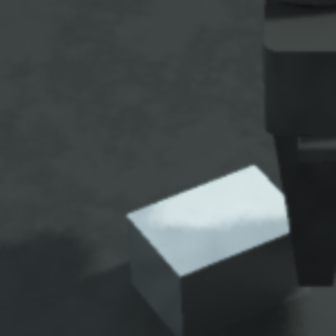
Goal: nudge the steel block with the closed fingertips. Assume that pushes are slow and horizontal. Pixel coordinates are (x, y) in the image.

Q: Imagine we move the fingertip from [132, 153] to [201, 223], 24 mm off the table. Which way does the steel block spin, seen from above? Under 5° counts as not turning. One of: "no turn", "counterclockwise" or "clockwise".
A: no turn
